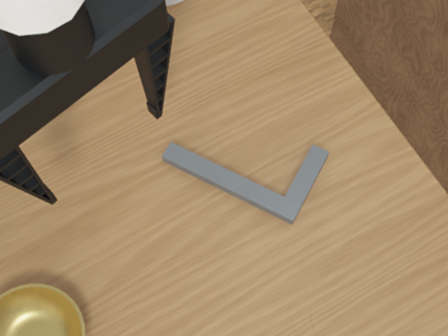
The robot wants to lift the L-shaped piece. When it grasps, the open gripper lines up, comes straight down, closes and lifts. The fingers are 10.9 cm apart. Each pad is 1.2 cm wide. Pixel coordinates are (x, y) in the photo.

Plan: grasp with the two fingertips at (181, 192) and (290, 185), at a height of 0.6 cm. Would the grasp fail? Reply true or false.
true
